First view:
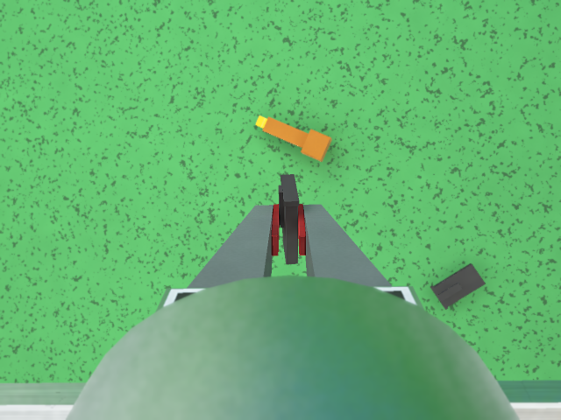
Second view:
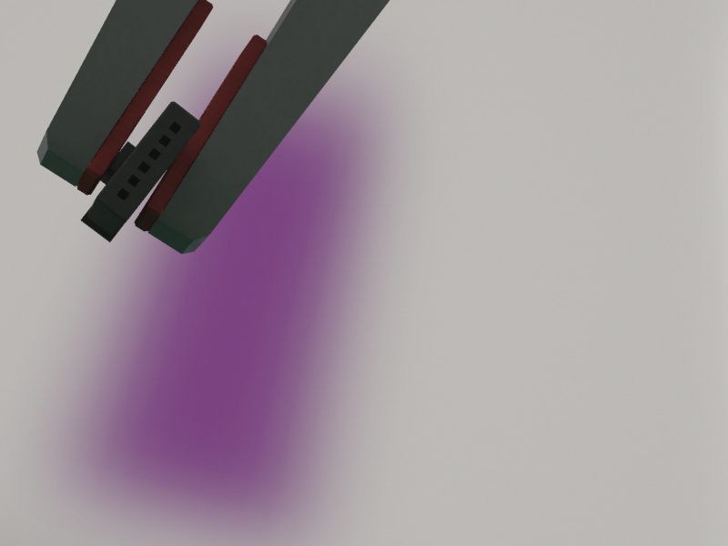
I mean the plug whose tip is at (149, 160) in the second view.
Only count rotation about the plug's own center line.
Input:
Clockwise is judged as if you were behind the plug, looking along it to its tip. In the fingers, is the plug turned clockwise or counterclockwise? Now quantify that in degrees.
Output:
4.9° counterclockwise
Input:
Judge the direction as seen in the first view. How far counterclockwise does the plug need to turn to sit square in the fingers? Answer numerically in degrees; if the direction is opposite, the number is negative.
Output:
-4.9
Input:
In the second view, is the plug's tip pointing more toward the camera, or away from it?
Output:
Toward
